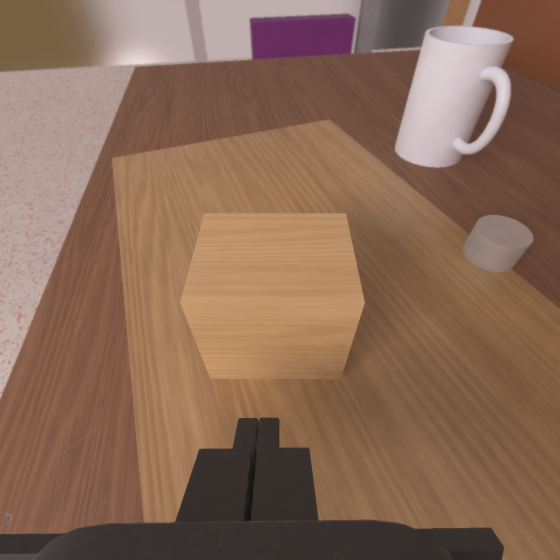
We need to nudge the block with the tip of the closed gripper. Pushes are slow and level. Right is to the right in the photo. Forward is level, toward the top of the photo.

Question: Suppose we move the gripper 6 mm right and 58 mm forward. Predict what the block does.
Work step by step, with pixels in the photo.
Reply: The push goes from (258, 427) to (273, 319).
In the photo, it goes mostly up.
The center of mass is at (275, 299). Projected to the push's height, it's at (275, 311).
The push's line passes through the center of mass.
Pushing up, through the center of mass, slides it with almost no turn.
Answer: It slides along with almost no turn.

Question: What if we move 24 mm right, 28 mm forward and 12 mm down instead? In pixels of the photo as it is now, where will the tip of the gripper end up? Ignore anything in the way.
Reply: (307, 378)

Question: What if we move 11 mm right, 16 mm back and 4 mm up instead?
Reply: (284, 466)

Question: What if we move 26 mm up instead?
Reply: (255, 405)
